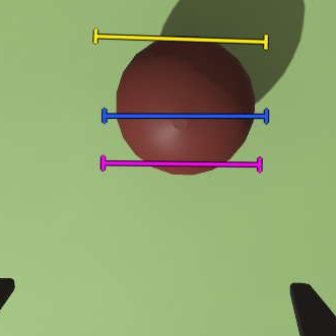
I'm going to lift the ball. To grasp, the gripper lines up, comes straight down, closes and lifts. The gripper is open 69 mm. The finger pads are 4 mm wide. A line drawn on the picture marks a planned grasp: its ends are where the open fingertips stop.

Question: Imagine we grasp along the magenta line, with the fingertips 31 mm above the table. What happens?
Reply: It slips out as the fingers close.
